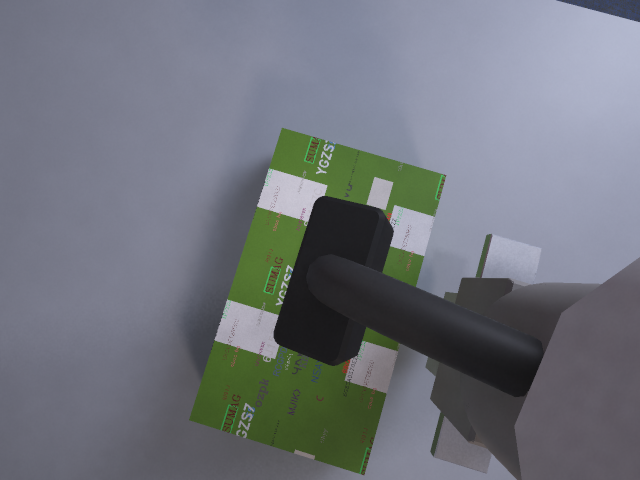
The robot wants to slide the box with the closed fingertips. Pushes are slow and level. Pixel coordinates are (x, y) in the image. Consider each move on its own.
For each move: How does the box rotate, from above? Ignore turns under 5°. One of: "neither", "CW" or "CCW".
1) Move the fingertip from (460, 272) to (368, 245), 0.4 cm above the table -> CCW
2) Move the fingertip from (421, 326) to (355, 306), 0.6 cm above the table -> neither
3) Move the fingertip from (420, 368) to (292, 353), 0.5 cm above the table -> CW
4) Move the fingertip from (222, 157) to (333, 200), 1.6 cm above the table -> CW
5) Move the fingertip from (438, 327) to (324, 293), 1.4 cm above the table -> neither
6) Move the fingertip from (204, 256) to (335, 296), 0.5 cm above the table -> neither
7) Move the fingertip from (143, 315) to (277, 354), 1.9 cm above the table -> CCW
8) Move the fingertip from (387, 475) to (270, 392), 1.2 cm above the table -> CW
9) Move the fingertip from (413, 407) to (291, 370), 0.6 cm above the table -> CW
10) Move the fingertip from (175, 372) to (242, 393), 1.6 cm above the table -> CCW
